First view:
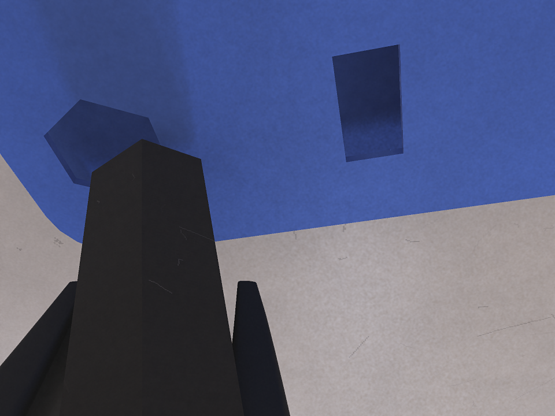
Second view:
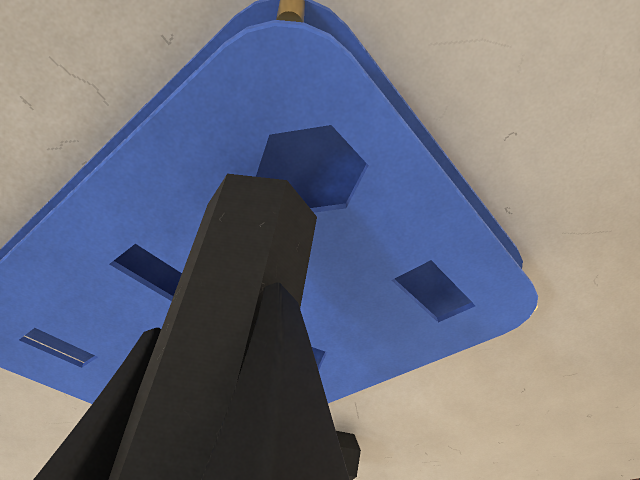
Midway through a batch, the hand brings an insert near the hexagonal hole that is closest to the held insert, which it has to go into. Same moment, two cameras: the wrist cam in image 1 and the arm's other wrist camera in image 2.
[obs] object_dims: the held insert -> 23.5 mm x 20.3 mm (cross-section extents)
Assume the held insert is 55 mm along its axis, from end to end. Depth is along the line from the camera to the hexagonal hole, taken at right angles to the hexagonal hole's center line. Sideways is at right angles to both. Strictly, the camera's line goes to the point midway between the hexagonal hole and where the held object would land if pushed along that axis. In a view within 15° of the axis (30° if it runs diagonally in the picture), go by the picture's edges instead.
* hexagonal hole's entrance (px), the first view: (108,152)
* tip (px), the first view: (152,190)
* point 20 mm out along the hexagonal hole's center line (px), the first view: (81,221)
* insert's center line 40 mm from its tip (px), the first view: (157,361)
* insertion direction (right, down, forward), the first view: [0.00, -0.69, 0.72]
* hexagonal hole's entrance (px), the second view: (310,173)
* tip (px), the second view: (261,210)
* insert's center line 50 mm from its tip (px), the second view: (189,470)
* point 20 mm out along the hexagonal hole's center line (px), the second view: (308,236)
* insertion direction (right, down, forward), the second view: [0.00, -0.69, 0.72]
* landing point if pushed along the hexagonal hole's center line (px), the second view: (265,184)
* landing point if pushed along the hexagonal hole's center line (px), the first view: (160,161)

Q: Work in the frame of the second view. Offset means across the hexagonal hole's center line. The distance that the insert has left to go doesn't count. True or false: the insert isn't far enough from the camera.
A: False

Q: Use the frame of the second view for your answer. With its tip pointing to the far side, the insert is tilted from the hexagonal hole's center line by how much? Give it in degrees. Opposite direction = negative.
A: -11

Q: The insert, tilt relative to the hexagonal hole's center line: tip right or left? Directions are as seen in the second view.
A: right

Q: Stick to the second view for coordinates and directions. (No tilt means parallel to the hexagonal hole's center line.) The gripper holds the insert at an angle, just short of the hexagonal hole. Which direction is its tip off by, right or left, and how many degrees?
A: Right, 7 degrees

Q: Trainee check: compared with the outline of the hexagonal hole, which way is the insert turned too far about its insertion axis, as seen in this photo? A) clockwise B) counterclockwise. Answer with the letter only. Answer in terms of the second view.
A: A

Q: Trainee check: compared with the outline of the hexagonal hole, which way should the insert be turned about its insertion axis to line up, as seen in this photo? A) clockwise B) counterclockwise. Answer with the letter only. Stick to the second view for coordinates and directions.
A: B

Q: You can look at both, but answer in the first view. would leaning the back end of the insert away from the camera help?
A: yes

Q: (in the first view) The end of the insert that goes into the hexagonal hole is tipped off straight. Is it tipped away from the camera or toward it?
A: away
